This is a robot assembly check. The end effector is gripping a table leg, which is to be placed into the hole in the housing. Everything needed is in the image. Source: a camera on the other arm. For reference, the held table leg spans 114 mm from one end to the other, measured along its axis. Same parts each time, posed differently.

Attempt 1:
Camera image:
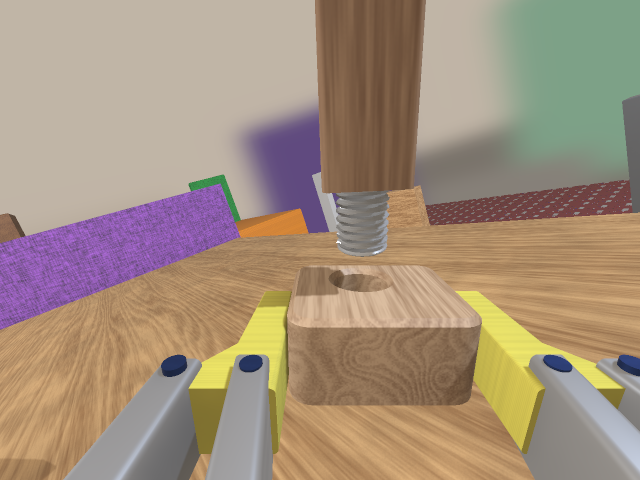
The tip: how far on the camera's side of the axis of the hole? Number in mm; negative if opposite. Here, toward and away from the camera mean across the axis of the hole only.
0.1
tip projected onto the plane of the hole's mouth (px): [360, 278]

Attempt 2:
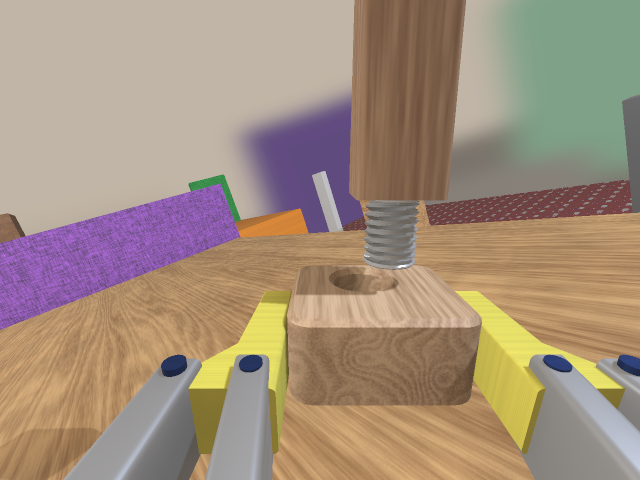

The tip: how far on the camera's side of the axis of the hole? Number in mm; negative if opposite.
1.0
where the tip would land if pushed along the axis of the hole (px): [387, 281]

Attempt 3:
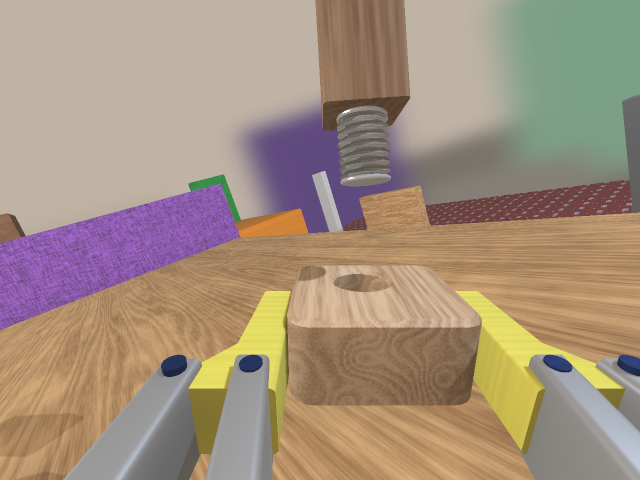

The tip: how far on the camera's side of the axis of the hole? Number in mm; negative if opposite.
-3.0
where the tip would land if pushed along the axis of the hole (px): [362, 275]
